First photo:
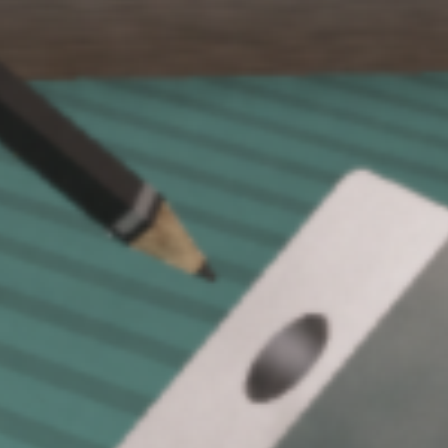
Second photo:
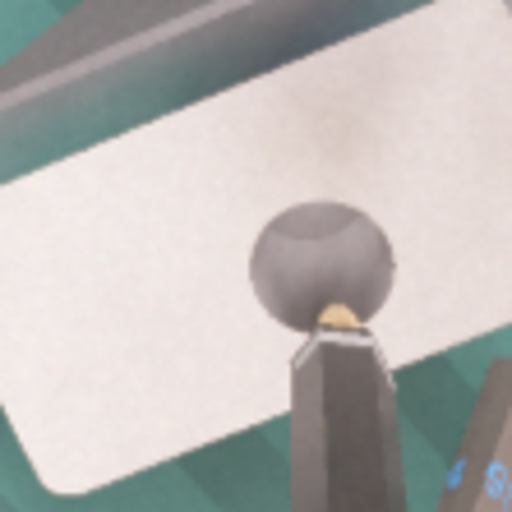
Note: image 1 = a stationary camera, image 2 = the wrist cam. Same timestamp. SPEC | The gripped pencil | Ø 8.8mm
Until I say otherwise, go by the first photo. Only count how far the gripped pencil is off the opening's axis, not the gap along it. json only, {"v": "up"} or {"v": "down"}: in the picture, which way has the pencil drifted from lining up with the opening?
{"v": "up"}
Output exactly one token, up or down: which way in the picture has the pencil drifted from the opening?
up
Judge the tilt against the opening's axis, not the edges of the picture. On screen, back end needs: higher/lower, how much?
Higher, 3°
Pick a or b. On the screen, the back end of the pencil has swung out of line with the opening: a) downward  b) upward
a
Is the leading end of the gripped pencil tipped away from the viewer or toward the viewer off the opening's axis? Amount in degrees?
toward, 1°
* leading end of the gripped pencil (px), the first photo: (214, 279)
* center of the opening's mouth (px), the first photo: (287, 358)
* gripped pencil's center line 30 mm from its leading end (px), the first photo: (43, 139)
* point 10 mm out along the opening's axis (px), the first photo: (234, 309)
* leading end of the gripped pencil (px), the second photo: (336, 304)
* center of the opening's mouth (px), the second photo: (322, 268)
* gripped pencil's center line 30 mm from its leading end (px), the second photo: (346, 461)
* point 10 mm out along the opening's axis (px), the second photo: (329, 310)
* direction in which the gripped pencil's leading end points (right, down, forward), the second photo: [0.12, -0.22, 0.97]
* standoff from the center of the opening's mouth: 13.9 mm
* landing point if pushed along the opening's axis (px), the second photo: (326, 246)
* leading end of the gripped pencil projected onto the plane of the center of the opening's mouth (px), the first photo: (287, 346)
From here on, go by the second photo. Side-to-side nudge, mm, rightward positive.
-0.8 mm
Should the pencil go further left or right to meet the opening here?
left
